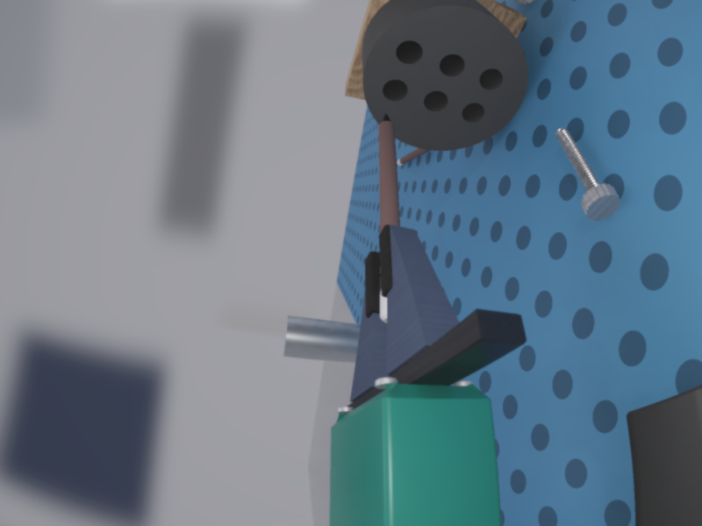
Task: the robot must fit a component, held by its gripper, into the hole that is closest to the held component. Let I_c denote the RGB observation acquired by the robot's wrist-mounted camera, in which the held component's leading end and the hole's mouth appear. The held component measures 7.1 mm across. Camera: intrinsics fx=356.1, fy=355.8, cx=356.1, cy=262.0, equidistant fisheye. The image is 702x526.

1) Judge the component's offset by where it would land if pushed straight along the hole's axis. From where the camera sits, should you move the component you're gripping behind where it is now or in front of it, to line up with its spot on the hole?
In front

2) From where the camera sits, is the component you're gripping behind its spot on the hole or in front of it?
Behind

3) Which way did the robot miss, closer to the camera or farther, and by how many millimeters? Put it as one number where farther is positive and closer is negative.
+4 mm

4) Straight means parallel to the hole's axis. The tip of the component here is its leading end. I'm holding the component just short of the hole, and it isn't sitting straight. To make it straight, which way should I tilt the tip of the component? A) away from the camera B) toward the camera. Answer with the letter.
A

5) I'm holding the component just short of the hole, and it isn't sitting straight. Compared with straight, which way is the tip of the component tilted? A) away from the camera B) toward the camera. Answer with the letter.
B

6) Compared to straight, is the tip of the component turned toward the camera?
Yes

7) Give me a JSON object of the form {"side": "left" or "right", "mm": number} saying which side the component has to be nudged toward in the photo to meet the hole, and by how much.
{"side": "right", "mm": 6}

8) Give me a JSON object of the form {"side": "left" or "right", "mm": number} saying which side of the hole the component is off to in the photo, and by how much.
{"side": "left", "mm": 6}

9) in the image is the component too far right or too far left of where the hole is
too far left

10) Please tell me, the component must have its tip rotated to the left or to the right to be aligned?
To the left.

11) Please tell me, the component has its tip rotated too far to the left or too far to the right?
Too far to the right.
